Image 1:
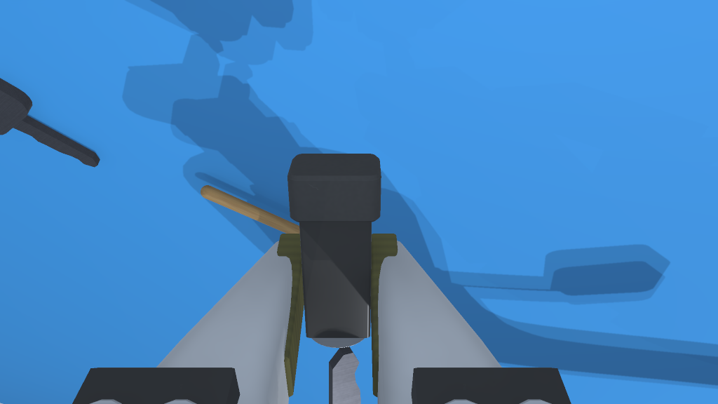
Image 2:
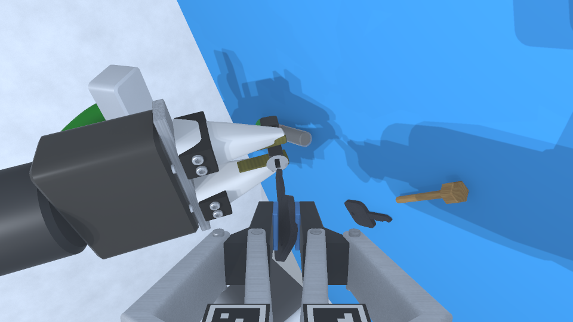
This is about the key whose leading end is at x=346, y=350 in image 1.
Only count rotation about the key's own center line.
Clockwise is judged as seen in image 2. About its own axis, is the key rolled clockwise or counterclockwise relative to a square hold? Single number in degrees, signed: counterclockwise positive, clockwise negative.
-17
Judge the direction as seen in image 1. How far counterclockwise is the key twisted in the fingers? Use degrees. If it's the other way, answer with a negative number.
17
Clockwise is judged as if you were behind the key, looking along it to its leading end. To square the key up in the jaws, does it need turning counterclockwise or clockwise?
counterclockwise
